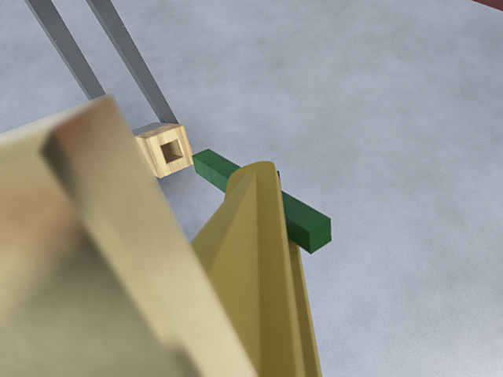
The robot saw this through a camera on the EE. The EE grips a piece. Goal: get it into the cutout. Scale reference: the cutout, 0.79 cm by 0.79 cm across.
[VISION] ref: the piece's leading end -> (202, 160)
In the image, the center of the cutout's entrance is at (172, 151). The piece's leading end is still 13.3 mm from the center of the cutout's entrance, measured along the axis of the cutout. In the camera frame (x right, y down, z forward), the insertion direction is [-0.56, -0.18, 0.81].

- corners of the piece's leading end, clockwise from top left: (191, 155), (208, 148), (212, 165), (195, 172)
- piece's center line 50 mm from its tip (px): (282, 212)
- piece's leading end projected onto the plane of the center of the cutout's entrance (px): (188, 156)
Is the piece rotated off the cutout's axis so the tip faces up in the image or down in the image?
up
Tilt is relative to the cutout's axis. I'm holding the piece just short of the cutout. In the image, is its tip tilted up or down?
Up
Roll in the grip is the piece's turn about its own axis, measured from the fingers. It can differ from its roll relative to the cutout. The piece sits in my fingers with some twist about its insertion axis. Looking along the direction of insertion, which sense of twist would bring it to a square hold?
Counterclockwise
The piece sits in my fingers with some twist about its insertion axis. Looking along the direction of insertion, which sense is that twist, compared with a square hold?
Clockwise
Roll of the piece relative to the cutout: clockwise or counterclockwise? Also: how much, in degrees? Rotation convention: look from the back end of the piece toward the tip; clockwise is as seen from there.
0°
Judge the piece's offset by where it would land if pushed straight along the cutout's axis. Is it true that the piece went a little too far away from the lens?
Yes
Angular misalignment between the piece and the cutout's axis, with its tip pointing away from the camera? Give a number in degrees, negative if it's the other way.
-5
